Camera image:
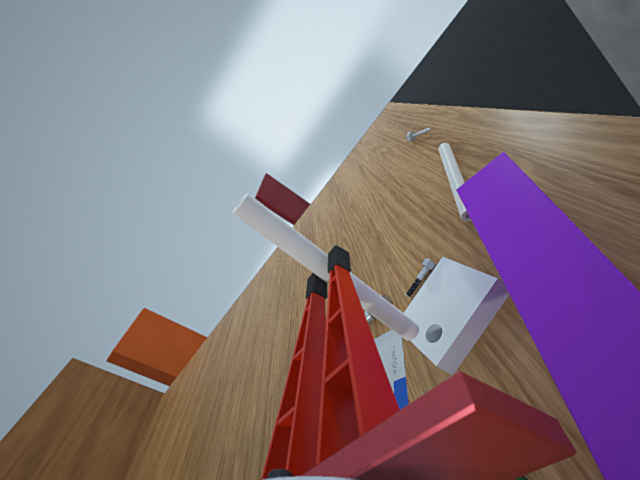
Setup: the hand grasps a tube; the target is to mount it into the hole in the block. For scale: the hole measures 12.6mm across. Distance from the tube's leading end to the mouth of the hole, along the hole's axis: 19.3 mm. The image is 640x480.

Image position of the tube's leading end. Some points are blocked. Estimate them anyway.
(410, 331)
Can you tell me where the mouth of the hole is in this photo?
(433, 333)
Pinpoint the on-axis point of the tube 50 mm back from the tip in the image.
(351, 286)
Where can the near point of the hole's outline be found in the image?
(440, 337)
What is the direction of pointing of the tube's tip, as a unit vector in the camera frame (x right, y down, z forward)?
[0.74, 0.58, 0.35]
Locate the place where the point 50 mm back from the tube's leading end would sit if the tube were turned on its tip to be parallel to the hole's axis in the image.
(345, 290)
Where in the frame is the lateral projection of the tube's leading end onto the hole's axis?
(412, 319)
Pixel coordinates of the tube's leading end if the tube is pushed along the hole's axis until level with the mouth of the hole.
(433, 345)
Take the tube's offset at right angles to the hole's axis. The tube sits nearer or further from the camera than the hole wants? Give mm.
Nearer, 4.3 mm.
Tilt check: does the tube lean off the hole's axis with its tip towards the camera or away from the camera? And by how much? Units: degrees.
Away, 3°
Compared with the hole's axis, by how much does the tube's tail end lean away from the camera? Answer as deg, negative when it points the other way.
-3
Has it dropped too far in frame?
Yes
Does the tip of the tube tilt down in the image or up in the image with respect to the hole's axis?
Down
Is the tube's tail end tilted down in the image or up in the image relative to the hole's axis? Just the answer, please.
Up
